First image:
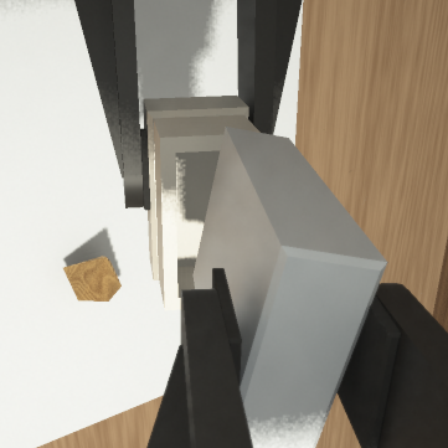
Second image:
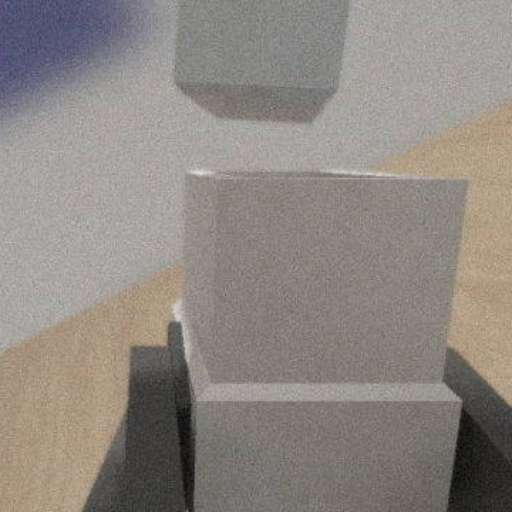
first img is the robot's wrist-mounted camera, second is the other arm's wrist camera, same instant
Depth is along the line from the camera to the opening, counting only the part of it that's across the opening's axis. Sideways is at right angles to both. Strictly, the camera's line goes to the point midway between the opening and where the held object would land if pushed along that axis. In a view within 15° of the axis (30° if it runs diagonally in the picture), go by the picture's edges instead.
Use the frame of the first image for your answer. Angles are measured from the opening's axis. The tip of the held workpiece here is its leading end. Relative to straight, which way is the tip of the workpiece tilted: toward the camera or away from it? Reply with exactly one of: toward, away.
away

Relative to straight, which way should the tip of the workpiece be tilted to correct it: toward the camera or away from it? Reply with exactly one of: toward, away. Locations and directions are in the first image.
toward

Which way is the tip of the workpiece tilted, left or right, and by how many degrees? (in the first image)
Right, 3 degrees

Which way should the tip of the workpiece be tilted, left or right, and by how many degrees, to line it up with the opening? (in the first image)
Left, 3 degrees

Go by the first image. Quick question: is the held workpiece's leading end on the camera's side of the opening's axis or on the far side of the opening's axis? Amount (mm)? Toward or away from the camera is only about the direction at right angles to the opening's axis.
camera's side, 4 mm

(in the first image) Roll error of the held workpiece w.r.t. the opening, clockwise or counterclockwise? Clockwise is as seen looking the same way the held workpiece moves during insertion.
clockwise

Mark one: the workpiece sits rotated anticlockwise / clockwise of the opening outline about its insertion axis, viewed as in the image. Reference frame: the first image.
clockwise

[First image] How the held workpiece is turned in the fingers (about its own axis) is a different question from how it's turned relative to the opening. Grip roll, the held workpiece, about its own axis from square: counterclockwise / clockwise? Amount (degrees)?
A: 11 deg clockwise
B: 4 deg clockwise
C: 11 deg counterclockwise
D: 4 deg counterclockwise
A
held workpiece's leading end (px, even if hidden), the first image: (237, 208)
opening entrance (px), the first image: (209, 228)
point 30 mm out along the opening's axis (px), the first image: (231, 283)
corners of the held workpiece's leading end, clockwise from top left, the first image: (228, 130), (282, 140), (246, 277), (197, 270)
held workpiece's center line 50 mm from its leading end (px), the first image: (276, 317)
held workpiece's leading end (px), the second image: (259, 112)
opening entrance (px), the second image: (292, 174)
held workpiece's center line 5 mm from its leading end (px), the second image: (264, 62)
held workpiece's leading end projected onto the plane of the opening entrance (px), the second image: (256, 175)
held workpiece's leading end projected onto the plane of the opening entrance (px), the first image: (232, 199)

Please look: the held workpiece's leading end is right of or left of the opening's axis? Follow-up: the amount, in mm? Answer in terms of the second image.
left, 4 mm

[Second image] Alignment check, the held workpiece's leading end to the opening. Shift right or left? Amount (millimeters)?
right, 4 mm
